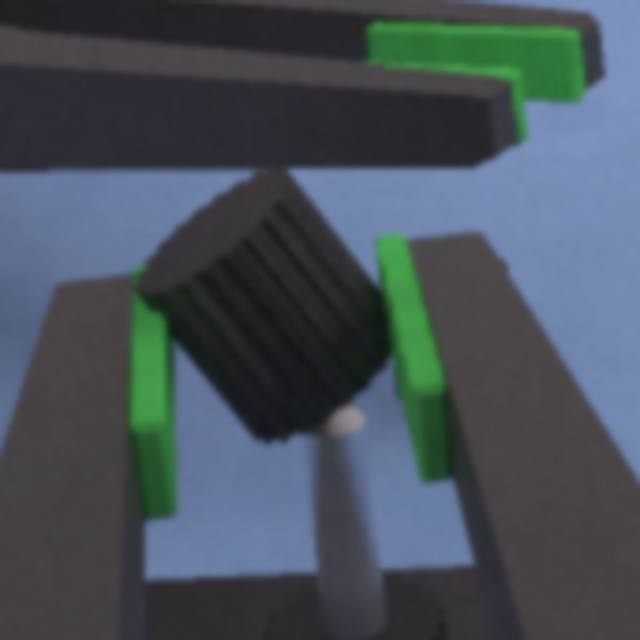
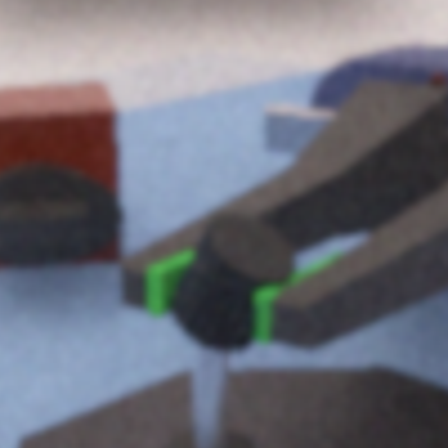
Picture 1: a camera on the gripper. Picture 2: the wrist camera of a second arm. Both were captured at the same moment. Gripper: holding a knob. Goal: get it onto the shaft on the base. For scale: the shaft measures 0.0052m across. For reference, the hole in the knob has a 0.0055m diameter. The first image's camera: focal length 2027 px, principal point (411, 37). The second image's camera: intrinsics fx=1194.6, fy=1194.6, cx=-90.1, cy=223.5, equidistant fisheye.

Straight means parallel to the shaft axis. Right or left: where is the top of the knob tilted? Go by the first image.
left
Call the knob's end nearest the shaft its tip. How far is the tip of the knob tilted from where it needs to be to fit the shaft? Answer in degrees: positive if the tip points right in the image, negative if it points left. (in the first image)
+29.9°
